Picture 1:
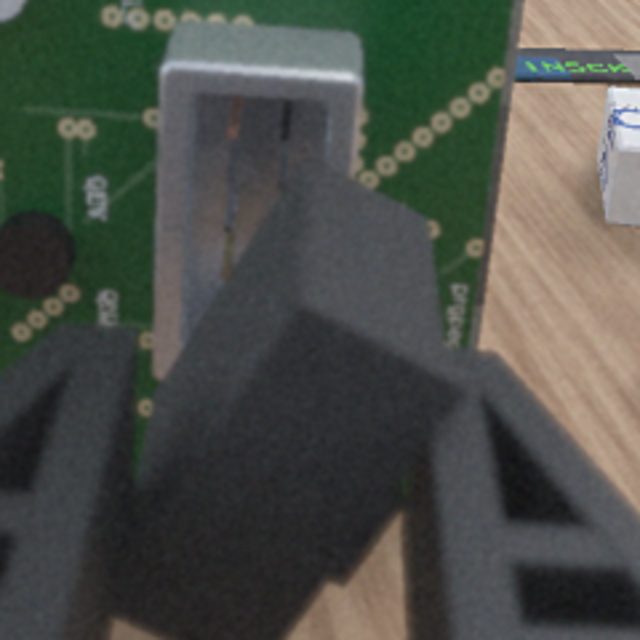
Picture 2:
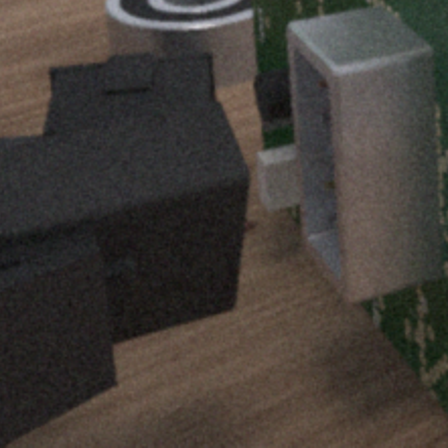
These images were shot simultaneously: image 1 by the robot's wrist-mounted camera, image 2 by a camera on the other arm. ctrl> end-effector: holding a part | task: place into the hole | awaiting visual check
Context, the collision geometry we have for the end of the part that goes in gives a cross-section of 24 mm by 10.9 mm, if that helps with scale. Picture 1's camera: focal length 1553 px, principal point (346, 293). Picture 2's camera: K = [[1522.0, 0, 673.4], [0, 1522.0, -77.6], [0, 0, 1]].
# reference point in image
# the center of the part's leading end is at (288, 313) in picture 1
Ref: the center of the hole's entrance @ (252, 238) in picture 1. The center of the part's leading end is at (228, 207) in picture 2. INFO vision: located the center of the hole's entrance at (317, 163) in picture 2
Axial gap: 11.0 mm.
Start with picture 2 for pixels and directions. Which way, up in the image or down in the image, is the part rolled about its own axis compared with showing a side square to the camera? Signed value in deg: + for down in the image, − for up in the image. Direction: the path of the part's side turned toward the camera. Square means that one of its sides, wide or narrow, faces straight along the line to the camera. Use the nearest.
-35.1
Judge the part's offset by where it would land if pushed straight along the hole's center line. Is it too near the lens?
Yes
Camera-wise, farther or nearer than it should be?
Nearer
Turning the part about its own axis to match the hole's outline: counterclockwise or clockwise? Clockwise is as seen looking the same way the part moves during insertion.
counterclockwise
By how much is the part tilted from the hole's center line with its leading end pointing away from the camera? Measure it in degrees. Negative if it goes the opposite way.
0.0
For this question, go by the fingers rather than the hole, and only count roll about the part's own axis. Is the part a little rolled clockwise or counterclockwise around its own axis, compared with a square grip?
clockwise
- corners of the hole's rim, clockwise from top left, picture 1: (187, 91), (333, 101), (312, 372), (178, 364)
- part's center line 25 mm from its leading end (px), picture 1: (276, 503)
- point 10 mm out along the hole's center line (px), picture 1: (246, 294)
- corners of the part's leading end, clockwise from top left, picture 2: (219, 95), (252, 175), (236, 313), (206, 235)
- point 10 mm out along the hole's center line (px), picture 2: (227, 185)
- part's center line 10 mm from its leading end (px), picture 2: (131, 231)
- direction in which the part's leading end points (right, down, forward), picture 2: [0.84, -0.16, 0.51]
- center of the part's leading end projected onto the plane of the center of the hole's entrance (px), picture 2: (327, 181)
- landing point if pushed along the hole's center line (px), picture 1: (291, 250)
